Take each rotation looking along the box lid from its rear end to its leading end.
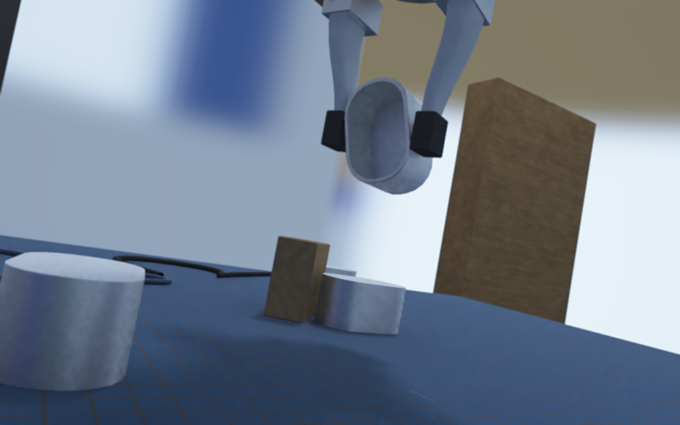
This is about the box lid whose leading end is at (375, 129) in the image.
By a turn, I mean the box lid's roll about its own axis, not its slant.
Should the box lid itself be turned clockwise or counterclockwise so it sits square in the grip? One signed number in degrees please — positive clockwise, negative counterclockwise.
-16
